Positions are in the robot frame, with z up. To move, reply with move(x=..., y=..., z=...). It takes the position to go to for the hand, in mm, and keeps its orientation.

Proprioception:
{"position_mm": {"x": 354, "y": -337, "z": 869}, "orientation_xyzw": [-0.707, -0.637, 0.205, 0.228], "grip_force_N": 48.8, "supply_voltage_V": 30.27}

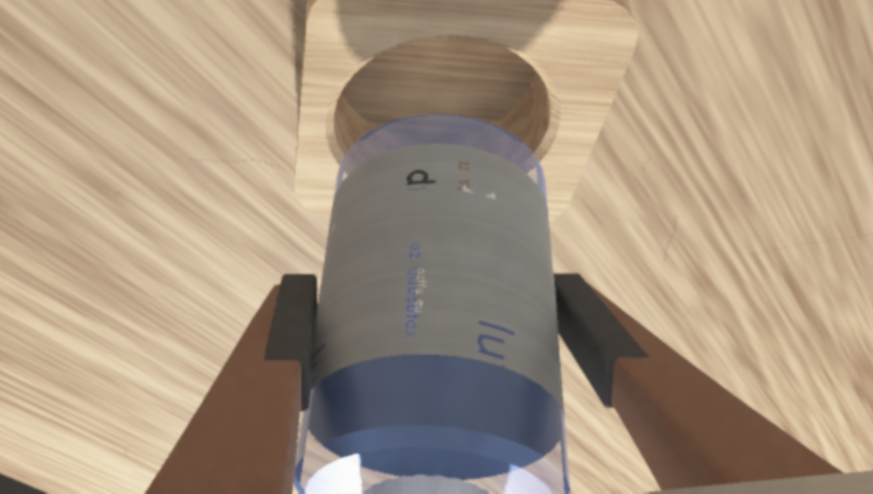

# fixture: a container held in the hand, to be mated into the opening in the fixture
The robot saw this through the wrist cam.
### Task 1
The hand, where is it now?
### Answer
{"x": 354, "y": -337, "z": 869}

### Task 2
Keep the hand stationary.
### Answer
move(x=354, y=-337, z=869)
